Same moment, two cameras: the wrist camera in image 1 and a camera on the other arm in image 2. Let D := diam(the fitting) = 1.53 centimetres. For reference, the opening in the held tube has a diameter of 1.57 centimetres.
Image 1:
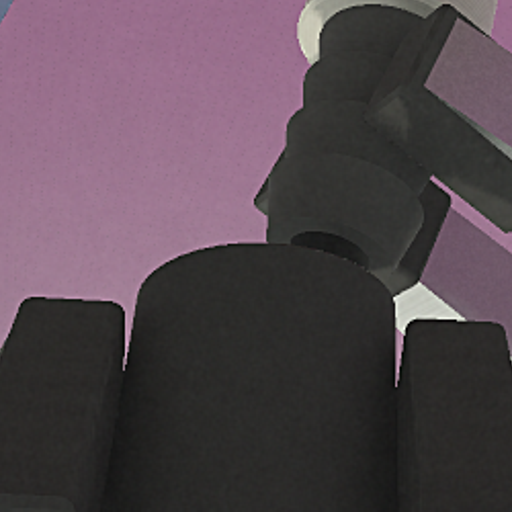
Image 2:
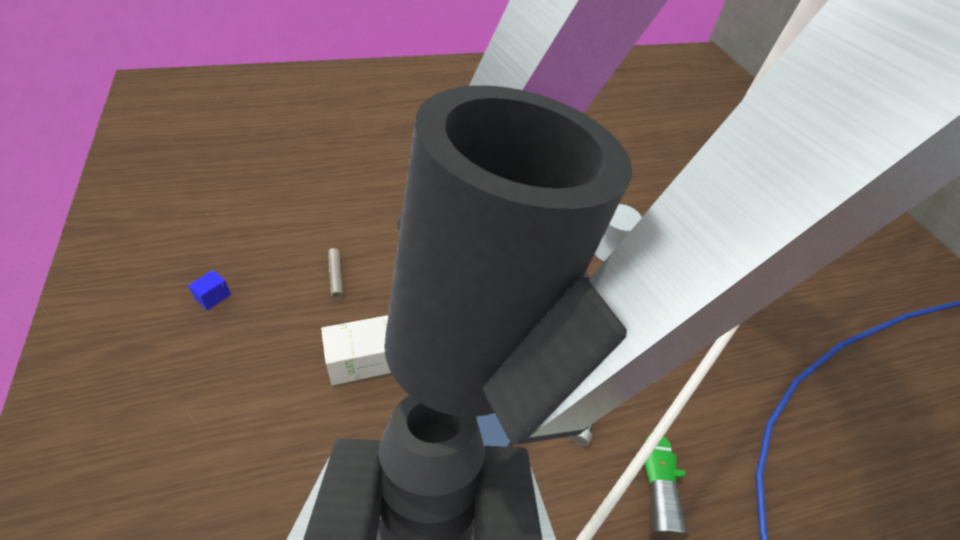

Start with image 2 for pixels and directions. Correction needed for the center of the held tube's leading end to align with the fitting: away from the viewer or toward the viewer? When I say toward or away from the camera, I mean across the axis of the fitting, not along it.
Toward
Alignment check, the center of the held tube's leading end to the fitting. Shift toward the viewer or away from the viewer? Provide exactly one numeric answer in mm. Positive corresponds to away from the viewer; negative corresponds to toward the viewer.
-5.3
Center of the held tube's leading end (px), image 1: [267, 306]
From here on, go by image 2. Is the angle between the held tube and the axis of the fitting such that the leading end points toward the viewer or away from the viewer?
Away
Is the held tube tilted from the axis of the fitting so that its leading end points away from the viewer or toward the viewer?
Away
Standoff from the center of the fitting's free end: 8.7 mm
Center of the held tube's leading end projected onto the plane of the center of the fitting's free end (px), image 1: [296, 216]
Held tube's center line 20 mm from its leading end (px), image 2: [494, 241]
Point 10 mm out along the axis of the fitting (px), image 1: [298, 358]
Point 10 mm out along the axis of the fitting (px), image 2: [438, 367]
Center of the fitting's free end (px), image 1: [329, 255]
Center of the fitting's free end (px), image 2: [434, 420]
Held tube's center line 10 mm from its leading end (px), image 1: [257, 430]
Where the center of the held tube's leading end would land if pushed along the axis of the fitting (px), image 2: [456, 394]
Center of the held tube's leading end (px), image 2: [461, 349]
